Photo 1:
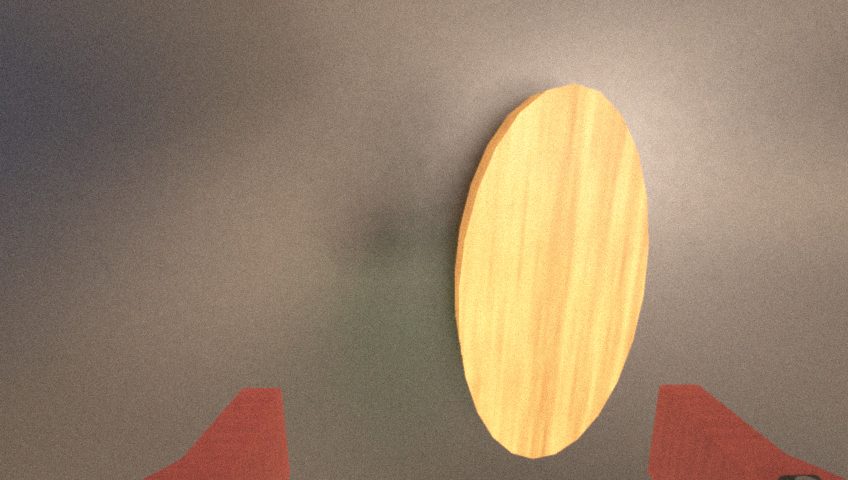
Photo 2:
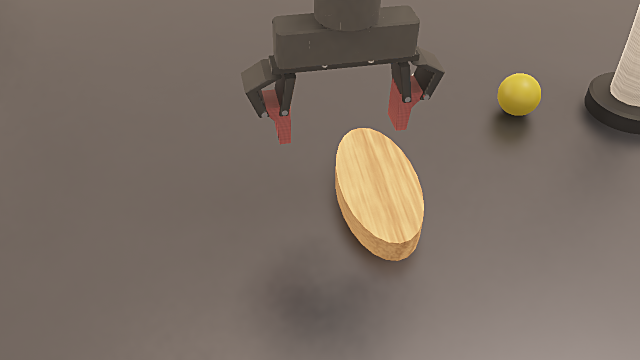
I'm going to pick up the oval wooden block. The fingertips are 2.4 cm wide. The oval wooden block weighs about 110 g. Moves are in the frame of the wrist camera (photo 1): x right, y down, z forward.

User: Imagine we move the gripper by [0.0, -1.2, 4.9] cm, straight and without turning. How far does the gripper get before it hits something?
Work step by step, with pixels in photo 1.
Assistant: Path of the gripper's tip: [469, 431] to [453, 331]
Height above the table: 9.1 cm to 4.0 cm
Nothing is in the way.
Answer: All the way
